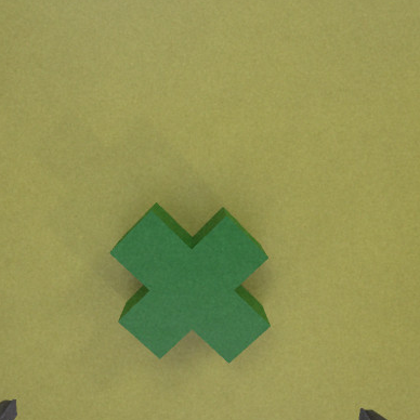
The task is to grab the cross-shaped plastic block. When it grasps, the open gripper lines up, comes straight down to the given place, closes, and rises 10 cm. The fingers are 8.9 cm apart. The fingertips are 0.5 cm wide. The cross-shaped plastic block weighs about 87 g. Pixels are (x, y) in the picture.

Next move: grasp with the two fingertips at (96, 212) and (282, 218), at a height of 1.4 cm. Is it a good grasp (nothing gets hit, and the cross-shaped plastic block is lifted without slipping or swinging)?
No.
